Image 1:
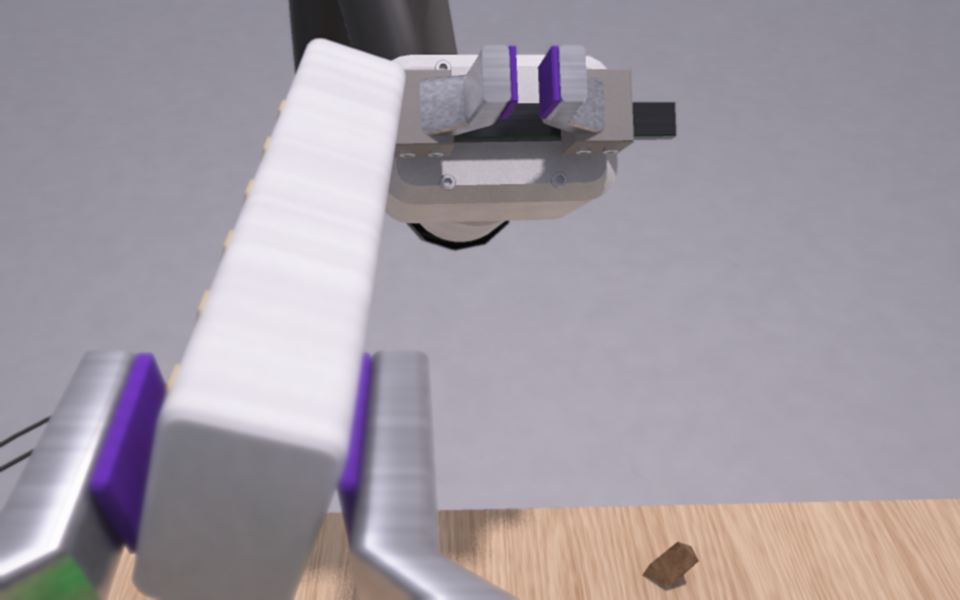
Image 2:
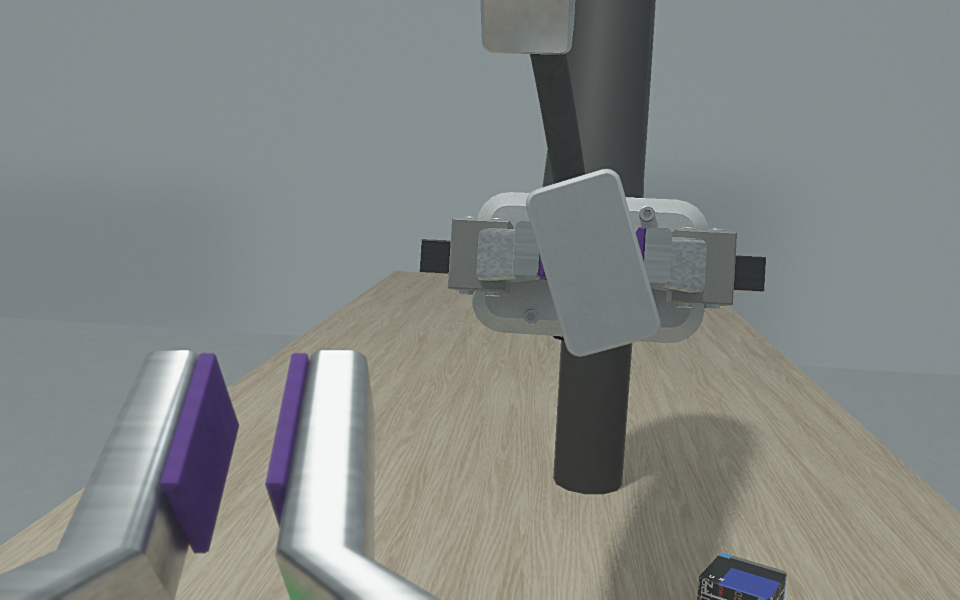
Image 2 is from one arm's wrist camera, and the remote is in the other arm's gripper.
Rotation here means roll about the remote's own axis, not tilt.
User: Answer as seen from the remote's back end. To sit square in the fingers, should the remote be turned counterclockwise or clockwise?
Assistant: counterclockwise
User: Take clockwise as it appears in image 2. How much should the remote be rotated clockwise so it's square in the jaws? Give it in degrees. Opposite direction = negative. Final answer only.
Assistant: 19
